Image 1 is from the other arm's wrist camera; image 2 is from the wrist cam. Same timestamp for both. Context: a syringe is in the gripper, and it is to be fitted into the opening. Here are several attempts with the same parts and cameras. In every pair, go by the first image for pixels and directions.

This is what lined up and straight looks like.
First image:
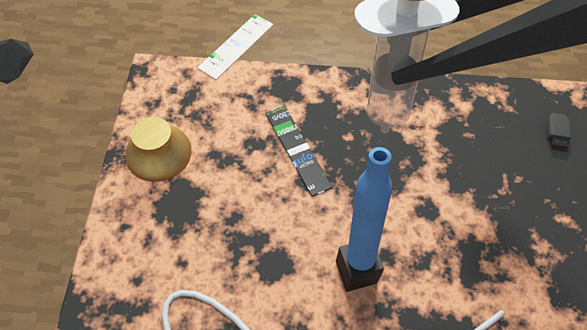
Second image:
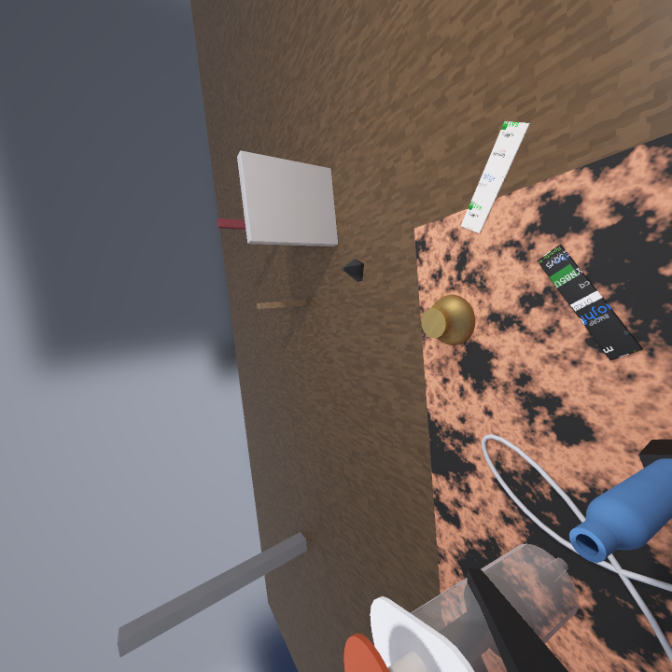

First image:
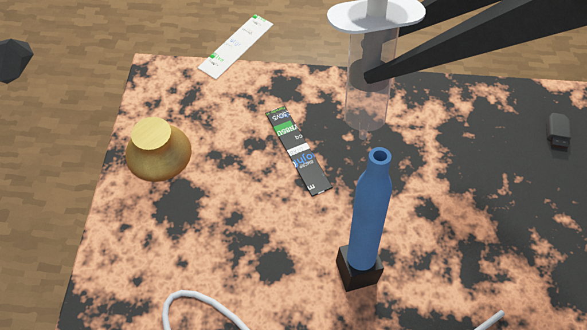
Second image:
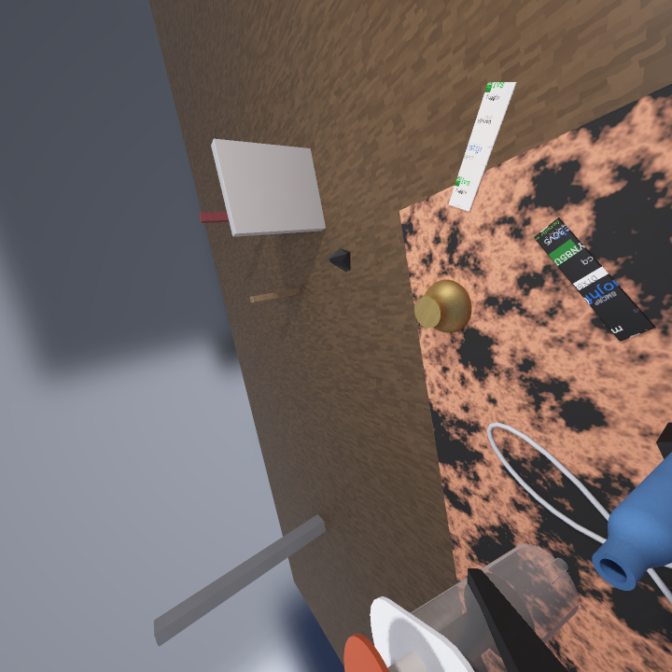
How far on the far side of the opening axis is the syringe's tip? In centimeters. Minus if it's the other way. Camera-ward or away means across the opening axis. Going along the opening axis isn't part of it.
0.00
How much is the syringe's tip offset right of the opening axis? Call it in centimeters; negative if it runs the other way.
-1.09
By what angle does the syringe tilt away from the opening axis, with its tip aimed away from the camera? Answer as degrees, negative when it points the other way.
-6
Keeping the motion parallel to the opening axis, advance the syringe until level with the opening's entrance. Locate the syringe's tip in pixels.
[360, 152]
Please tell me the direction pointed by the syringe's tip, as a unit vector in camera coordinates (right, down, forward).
[0.02, 0.70, 0.72]
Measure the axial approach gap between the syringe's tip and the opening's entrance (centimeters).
1.33

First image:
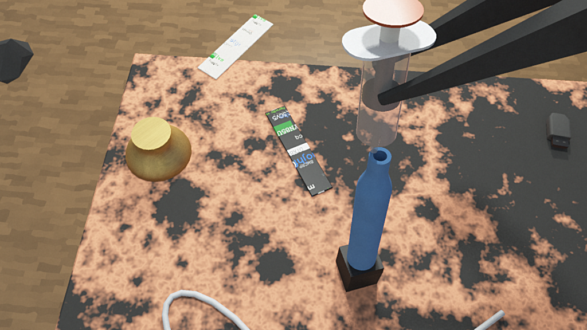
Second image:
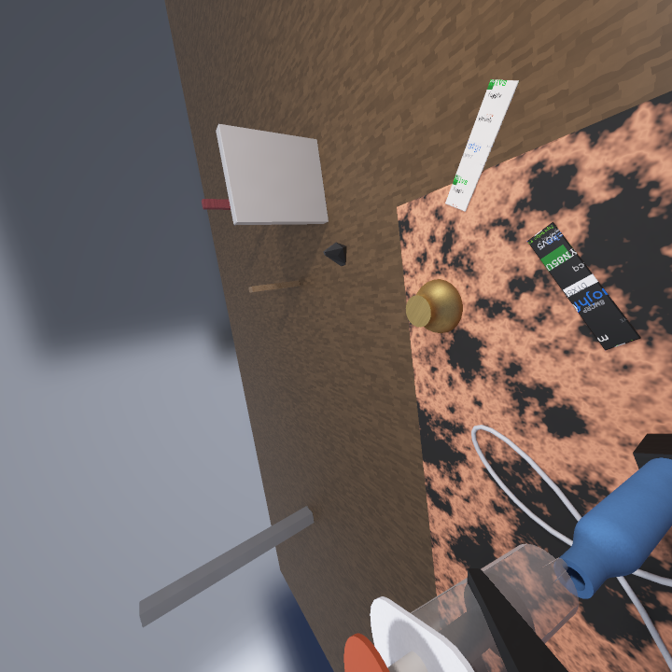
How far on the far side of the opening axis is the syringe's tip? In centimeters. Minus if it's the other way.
0.26
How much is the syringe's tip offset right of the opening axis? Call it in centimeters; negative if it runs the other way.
-0.39
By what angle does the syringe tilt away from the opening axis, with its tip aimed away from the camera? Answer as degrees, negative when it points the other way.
-4
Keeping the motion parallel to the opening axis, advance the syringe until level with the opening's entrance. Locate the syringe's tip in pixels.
[373, 151]
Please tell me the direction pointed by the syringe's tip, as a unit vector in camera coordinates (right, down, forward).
[0.02, 0.67, 0.74]
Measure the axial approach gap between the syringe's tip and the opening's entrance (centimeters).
0.03

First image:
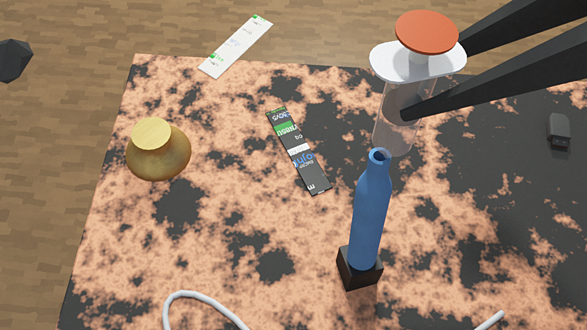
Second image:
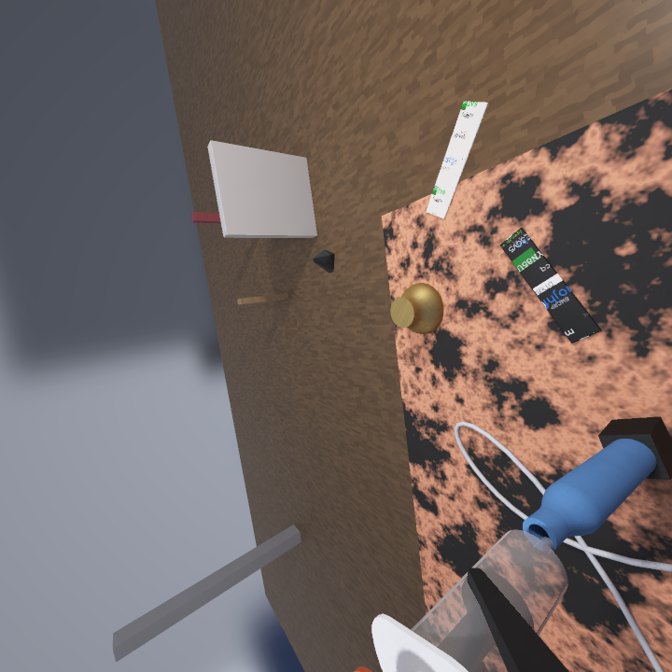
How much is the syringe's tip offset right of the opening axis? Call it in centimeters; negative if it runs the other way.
0.37
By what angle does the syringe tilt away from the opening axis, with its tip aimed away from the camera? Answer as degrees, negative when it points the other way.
3
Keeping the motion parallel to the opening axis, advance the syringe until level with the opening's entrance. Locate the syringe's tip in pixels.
[386, 156]
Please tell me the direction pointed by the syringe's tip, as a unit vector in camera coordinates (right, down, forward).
[-0.03, 0.56, 0.83]
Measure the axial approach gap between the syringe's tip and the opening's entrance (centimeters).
0.10

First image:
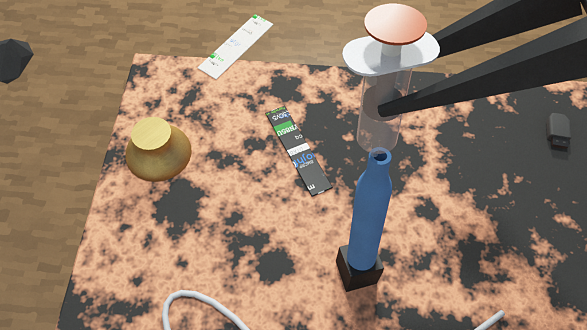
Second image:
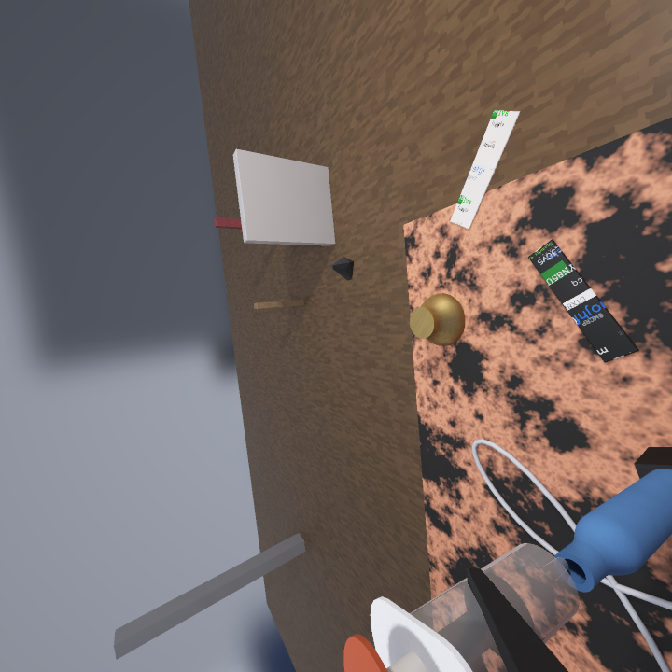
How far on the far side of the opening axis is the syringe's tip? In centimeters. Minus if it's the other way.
0.02
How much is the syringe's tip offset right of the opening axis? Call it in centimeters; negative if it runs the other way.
-0.34
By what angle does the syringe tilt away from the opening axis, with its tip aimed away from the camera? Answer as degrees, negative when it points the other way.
1
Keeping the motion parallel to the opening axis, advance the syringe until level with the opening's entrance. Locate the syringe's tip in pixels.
[374, 154]
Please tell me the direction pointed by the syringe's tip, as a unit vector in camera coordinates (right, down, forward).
[0.02, 0.60, 0.80]
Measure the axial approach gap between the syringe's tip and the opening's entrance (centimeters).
0.02
